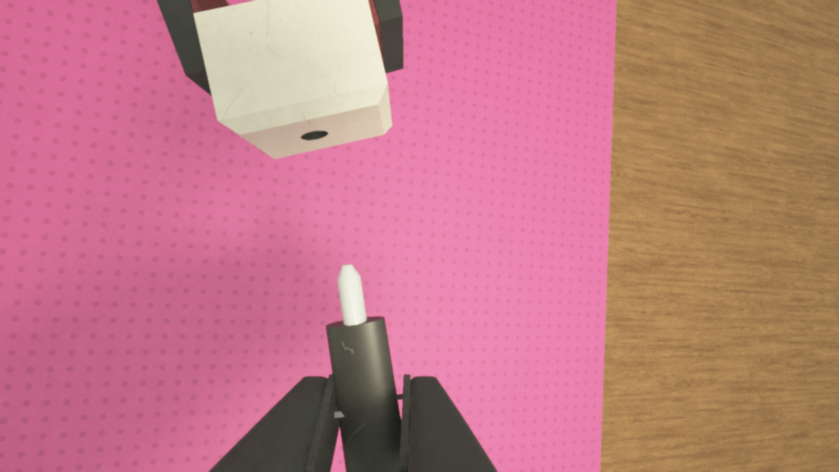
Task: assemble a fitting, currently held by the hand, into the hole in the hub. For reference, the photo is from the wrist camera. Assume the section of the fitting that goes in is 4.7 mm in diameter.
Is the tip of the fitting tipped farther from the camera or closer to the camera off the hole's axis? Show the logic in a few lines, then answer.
Tip at (346, 264)
30 mm back along its center line: (367, 405)
If it were straight, that would be at (380, 410)
The difference has a component of 6.7 px farther from the camera
At about 1.74 px/mm, that's 6.7 / 1.74 = 3.9 mm
Its back end leans asin(3.9 / 30) = 7° that way, so its tip points closer to the camera
So: closer
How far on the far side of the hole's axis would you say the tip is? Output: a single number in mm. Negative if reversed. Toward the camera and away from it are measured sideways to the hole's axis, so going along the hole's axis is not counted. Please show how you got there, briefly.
Tip at (346, 264), hole at (314, 135)
Gap along the axis ≈ 26.1 mm
Pushed straight in, it lands at (318, 140)
Its miss has a component of 5.6 px farther from the camera
Scale that way ≈ 1.57 px/mm
Offset = 5.6 / 1.57 = 3.6 mm
So: 3.6
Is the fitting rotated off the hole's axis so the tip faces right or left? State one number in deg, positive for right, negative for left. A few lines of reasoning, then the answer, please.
Tip at (346, 264)
30 mm back along its center line: (367, 405)
If it were straight, that would be at (380, 410)
The difference has a component of 11.5 px left
At about 5.0 px/mm, that's 11.5 / 5.0 = 2.3 mm
Its back end leans asin(2.3 / 30) = 4° that way, so its tip points right
So: 4
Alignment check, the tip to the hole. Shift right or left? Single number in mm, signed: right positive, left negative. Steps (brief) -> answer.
Tip at (346, 264), hole at (314, 135)
Gap along the axis ≈ 26.1 mm
Pushed straight in, it lands at (318, 140)
Its miss has a component of 2.1 px right
Scale that way ≈ 5.1 px/mm
Offset = 2.1 / 5.1 = 0.4 mm
So: -0.4
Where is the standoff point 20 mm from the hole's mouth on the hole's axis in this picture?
(337, 235)
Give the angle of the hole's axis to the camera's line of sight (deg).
72 degrees
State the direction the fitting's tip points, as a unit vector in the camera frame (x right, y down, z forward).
[-0.13, -0.99, -0.09]
